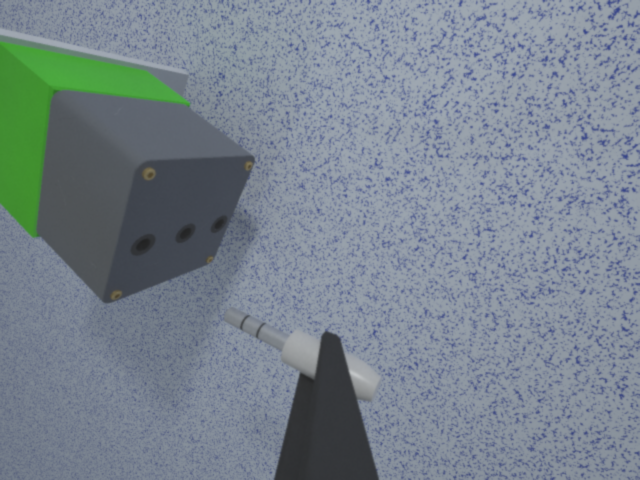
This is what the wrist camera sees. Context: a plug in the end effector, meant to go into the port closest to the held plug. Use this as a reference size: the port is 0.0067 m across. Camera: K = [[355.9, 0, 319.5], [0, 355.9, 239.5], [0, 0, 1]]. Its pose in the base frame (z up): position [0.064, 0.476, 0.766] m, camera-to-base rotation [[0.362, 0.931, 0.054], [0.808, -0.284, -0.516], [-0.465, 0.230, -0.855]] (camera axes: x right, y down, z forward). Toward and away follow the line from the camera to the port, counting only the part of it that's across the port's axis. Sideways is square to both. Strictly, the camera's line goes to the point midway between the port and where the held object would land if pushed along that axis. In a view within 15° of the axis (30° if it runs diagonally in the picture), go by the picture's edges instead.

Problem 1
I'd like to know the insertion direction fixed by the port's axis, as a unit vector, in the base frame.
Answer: [-0.82, -0.58, 0.00]

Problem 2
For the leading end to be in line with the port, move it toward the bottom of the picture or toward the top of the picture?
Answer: Down

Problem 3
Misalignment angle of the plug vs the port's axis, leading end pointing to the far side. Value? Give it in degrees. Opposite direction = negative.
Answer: 15

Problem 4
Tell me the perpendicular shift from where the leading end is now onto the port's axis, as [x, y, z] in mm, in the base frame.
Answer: [0.1, -0.2, 3.7]

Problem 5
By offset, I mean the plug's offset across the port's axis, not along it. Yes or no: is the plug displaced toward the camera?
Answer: No

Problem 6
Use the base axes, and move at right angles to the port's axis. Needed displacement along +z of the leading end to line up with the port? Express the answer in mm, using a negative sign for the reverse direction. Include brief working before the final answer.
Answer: Move toward the bottom of the picture ≈ 2.8 mm, along [0.39, -0.55, 0.73]
Move to the far side ≈ -2.3 mm, along [0.43, -0.60, -0.68]
z: 2.8 × 0.73 + -2.3 × -0.68 = 3.6 mm
=> 3.6

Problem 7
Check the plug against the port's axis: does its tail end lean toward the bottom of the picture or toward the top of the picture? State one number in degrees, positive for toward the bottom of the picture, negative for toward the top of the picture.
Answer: -13

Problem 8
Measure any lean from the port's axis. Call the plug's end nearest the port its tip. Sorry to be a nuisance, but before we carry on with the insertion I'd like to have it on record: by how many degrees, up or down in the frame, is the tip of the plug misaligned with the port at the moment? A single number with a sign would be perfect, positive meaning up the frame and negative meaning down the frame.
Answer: -13°

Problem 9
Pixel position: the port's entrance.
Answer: (143, 244)

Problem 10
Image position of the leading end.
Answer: (227, 313)

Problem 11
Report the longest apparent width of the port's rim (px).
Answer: 17

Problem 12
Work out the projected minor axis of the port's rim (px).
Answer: 9

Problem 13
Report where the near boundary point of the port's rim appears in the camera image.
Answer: (139, 241)

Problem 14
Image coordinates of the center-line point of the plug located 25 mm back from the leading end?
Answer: (279, 340)

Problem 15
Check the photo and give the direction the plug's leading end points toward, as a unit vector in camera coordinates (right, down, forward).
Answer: [-0.87, -0.31, 0.40]

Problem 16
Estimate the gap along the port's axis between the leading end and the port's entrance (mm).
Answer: 47.2

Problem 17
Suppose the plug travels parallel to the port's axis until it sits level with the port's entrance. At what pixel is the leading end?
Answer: (151, 242)

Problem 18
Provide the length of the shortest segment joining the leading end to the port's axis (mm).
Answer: 3.7
